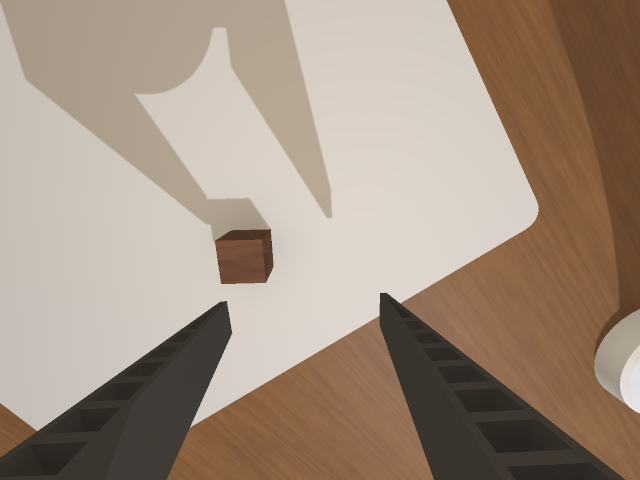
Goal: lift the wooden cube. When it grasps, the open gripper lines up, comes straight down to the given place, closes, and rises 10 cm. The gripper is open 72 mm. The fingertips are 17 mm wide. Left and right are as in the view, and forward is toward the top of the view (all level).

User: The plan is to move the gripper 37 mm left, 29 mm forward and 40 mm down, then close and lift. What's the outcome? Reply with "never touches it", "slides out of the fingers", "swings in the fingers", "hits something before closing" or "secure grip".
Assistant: secure grip
